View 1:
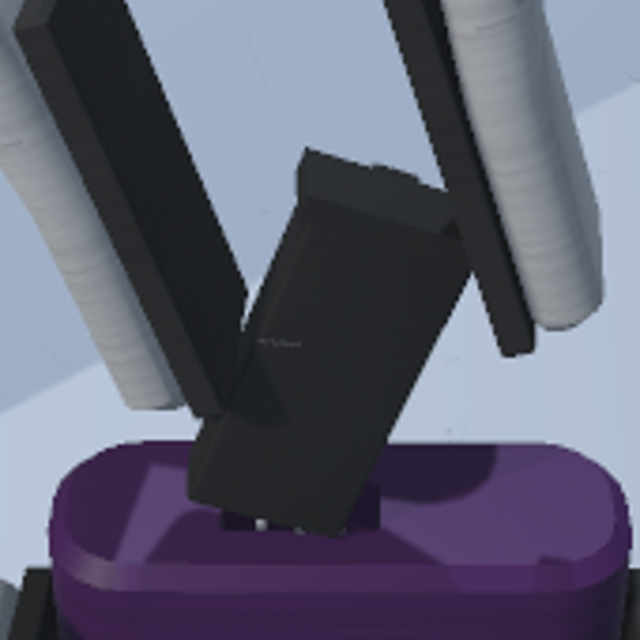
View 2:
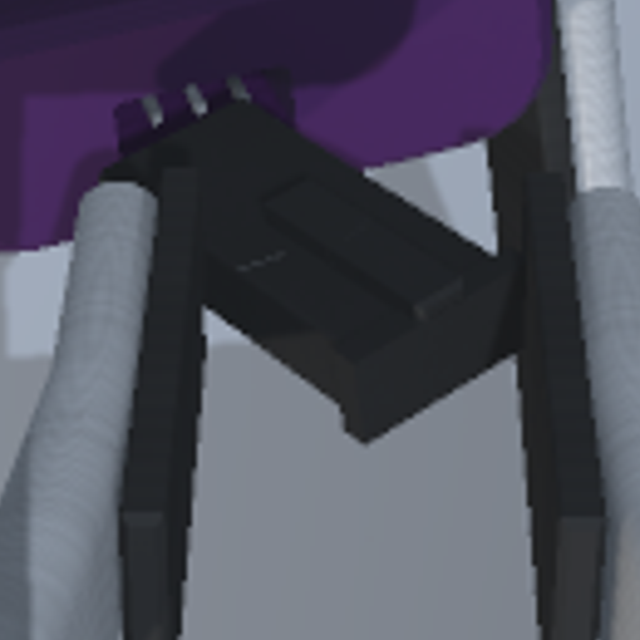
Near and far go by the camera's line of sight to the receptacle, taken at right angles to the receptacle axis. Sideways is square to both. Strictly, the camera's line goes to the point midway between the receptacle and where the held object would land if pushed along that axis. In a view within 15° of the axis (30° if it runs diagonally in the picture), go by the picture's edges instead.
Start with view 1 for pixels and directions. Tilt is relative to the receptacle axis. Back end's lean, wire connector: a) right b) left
a
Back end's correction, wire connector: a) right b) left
b
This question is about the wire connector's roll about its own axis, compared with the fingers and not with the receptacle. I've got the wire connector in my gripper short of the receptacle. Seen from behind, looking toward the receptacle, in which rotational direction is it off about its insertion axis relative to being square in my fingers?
Counter-clockwise
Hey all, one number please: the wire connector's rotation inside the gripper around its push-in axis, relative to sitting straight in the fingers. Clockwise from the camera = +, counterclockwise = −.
-9°
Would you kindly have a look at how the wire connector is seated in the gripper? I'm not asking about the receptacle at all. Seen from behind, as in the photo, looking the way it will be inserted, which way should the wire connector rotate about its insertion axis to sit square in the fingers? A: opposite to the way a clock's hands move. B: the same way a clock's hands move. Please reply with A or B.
B
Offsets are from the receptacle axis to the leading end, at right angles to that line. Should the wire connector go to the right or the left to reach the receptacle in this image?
The right
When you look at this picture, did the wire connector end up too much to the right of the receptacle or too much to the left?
left
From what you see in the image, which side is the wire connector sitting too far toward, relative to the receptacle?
The left
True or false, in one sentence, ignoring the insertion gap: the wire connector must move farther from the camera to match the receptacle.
True, it must move farther from the camera.
